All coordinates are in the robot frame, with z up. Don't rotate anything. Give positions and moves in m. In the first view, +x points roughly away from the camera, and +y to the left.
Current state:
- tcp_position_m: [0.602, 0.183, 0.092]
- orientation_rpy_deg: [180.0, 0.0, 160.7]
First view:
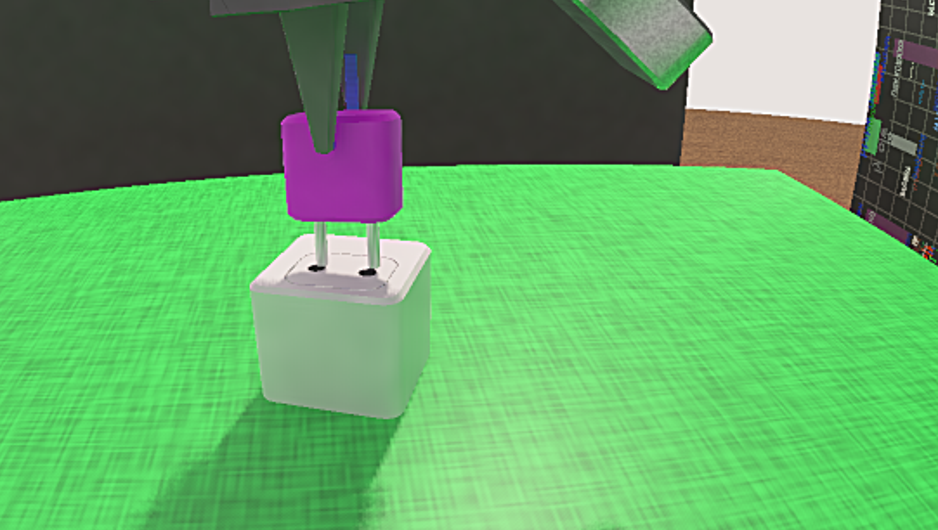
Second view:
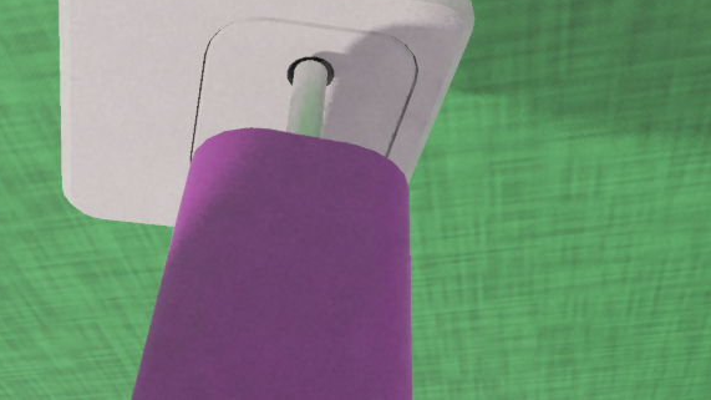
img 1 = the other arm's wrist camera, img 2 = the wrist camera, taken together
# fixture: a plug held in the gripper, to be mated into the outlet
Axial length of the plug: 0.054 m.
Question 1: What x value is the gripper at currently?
0.602
